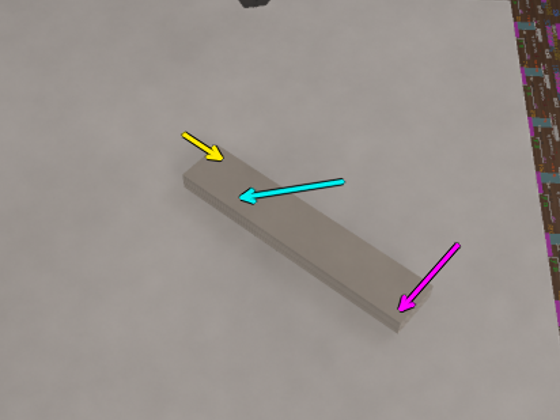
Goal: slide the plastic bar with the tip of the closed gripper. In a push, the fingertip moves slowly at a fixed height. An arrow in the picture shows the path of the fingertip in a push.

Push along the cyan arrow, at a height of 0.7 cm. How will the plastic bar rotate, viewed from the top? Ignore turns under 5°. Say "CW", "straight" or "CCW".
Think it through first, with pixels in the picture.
The push goes from [342, 181] to [242, 197].
In the picture, it goes mostly left.
The center of mass is at [302, 233].
The push's line passes above the center of mass.
Pushing left, above the center of mass, turns it counterclockwise.
Answer: CCW
